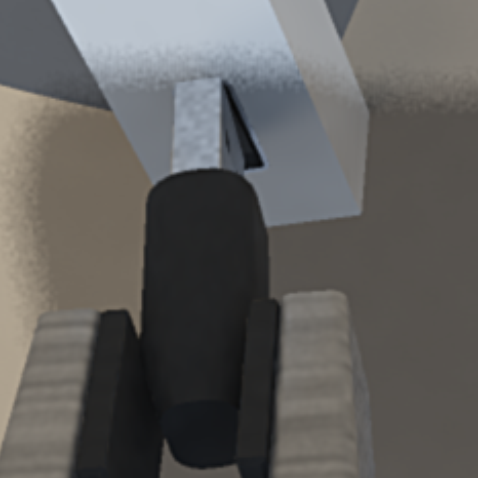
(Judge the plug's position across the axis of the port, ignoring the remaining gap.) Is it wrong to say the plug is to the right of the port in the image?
Yes

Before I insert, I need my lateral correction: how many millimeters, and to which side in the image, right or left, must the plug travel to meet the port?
1.2 mm, right

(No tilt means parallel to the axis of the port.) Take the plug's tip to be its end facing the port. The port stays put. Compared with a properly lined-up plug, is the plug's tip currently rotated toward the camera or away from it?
The tip is rotated 3.8° away from the camera.

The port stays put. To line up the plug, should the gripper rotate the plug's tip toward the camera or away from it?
Rotate the tip 3.8° toward the camera.

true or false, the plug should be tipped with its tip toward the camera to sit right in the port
true

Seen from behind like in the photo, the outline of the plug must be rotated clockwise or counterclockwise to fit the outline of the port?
counterclockwise

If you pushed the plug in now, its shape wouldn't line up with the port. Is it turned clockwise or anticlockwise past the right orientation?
It's turned clockwise past it.

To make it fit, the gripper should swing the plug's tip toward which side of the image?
Right

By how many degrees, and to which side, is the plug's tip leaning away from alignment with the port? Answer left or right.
6.2 degrees, left

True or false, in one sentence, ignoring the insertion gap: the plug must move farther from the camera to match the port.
True, it must move farther from the camera.

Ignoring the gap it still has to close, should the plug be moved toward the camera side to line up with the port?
No
